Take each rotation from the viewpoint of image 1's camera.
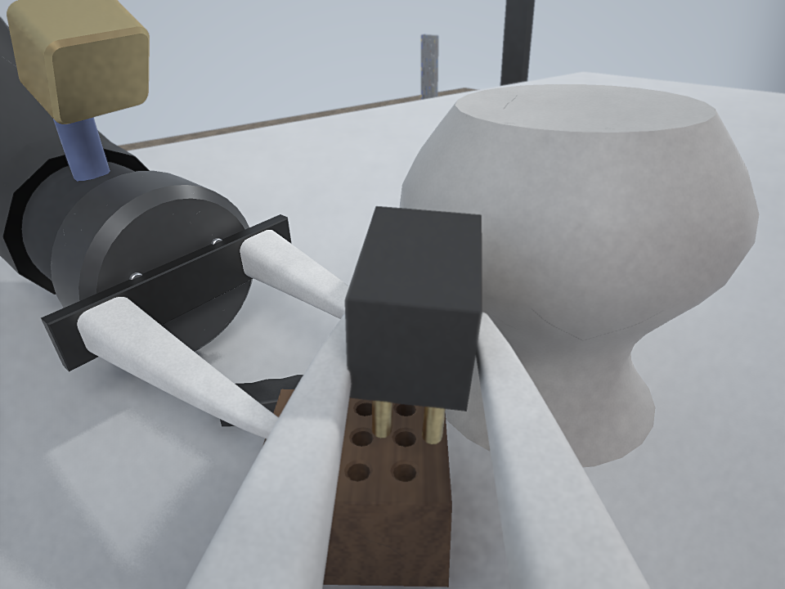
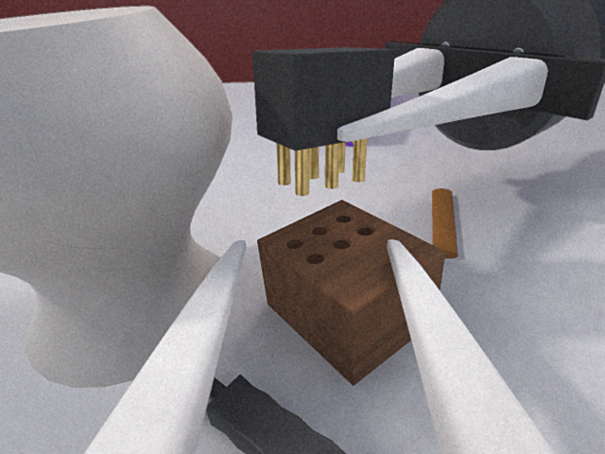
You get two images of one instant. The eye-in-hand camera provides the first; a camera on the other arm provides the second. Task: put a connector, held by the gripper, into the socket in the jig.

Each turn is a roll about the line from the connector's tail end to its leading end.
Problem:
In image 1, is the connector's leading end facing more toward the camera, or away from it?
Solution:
away

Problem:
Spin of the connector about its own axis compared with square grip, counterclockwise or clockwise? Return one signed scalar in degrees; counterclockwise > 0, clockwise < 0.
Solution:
-6
